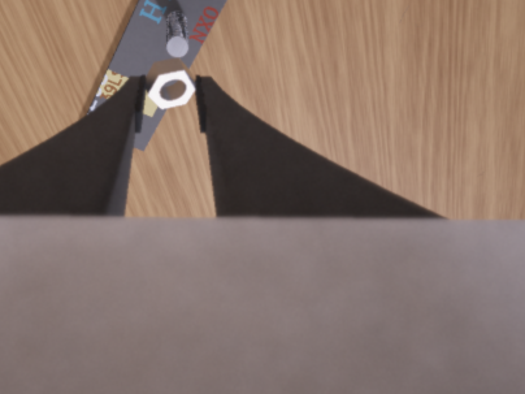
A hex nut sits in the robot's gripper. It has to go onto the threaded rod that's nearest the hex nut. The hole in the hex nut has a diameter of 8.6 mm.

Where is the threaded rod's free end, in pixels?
[177, 47]
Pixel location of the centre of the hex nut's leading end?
[167, 75]
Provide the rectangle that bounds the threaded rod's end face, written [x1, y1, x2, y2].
[166, 36, 188, 57]
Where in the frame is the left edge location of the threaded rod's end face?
[166, 47]
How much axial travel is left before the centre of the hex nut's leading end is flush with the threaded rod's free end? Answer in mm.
20.0 mm
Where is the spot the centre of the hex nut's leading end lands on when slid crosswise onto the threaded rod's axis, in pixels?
[178, 72]
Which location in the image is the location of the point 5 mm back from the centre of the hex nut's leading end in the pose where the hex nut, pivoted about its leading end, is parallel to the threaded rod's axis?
[166, 83]
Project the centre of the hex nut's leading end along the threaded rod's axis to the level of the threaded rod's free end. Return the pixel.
[167, 50]
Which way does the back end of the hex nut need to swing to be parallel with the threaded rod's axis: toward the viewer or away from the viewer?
toward
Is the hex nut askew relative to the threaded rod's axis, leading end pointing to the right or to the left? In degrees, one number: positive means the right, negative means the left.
-15
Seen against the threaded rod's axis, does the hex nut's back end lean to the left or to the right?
right
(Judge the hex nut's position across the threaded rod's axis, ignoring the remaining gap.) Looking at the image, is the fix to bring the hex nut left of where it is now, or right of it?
The fix is to bring it right.
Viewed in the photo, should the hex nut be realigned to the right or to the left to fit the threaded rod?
Right
